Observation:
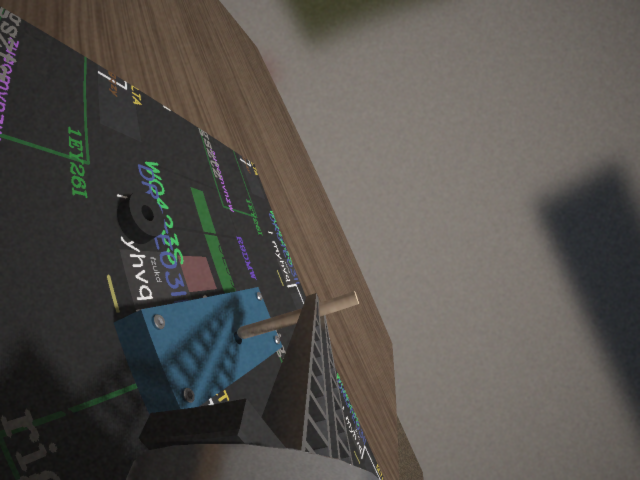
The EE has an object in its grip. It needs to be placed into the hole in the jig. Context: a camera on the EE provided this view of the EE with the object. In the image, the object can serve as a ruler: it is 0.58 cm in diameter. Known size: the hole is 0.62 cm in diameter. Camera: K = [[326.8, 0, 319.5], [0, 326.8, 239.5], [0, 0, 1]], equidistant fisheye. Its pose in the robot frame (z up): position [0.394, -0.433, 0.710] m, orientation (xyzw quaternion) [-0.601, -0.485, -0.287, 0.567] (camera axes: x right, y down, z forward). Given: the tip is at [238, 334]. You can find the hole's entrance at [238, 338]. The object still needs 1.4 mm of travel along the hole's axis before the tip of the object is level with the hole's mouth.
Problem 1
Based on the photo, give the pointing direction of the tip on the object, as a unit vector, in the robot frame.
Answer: [-0.06, -0.09, -0.99]
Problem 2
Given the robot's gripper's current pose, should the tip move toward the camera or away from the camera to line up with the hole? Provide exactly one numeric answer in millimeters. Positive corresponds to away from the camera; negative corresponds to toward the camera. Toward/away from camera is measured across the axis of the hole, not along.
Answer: 1.0
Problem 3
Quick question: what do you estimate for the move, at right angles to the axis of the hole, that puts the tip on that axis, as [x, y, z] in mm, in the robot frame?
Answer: [1.7, 1.0, 0.0]
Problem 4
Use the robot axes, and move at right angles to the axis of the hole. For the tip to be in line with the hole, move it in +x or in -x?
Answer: +x
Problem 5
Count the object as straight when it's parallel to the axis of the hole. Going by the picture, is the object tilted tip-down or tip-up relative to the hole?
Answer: tip-up
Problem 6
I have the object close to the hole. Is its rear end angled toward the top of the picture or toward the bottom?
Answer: Bottom
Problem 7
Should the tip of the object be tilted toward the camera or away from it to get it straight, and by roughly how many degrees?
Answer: Away from the camera, 5°
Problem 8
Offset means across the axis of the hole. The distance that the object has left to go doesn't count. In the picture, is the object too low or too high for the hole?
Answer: It's too high in the picture.
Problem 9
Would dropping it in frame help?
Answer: Yes
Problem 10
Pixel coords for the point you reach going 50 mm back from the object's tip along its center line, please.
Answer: [341, 302]
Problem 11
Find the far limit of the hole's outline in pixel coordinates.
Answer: [241, 336]
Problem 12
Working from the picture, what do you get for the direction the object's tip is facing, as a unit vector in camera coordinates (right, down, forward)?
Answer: [-0.94, 0.33, 0.12]
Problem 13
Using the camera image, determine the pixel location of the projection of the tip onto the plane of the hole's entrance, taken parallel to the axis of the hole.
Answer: [235, 334]
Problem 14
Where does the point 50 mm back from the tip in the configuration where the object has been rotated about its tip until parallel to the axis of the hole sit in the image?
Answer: [337, 295]
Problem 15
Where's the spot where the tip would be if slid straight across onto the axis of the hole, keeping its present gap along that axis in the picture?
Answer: [240, 337]
